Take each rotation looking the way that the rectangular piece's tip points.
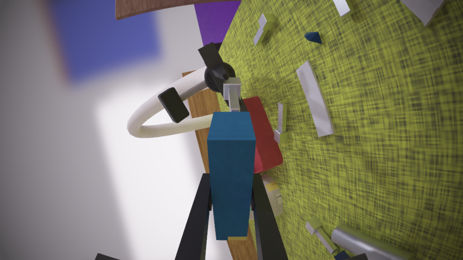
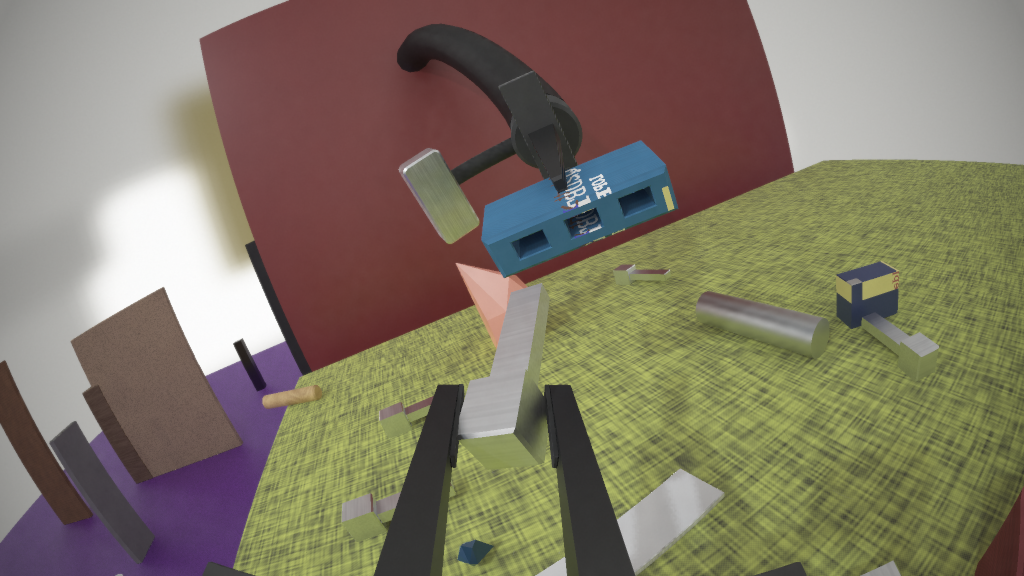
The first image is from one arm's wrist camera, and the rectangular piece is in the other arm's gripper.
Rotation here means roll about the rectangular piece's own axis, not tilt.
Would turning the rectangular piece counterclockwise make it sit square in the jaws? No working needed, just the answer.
No
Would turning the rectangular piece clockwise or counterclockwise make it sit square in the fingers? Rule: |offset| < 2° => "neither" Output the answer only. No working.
Clockwise
